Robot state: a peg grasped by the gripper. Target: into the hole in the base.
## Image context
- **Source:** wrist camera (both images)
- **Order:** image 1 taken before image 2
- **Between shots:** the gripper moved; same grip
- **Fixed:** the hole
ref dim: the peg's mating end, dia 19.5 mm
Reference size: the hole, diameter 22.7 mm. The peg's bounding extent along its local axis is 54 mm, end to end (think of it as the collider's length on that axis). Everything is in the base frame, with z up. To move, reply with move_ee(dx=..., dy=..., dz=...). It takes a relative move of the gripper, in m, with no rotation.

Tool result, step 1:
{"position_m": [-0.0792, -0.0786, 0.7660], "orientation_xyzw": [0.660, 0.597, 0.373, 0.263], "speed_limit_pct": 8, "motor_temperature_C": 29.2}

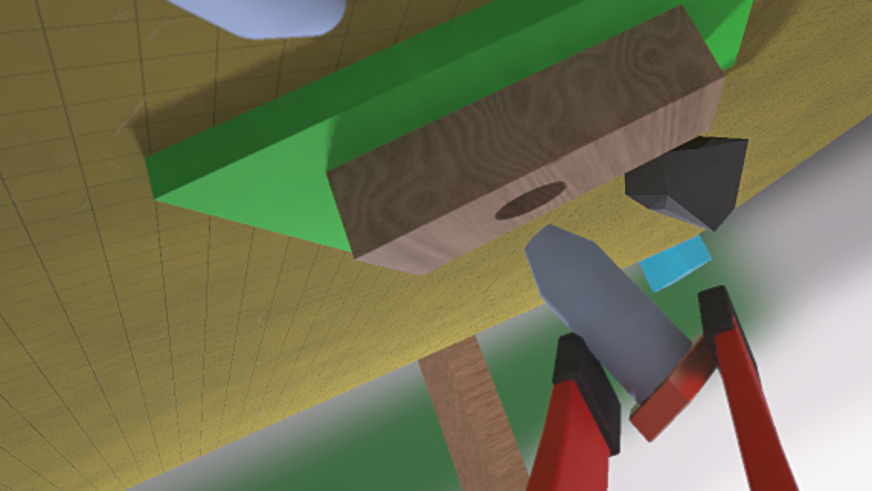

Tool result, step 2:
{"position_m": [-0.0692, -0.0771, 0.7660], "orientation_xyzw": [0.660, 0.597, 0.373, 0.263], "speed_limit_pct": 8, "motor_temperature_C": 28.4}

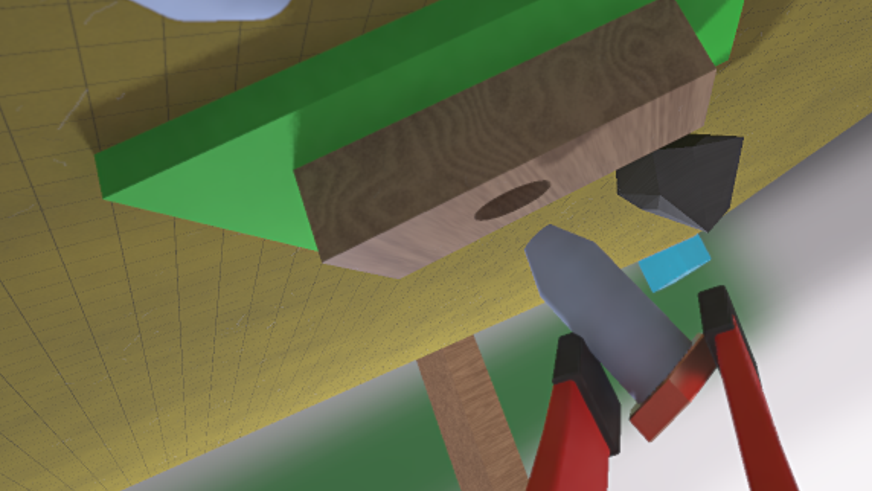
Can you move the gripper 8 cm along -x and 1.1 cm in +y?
move_ee(dx=-0.0800, dy=0.0110, dz=0.0000)
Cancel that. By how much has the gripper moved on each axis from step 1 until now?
[0.0100, 0.0015, 0.0000]
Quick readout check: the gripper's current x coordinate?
-0.0692
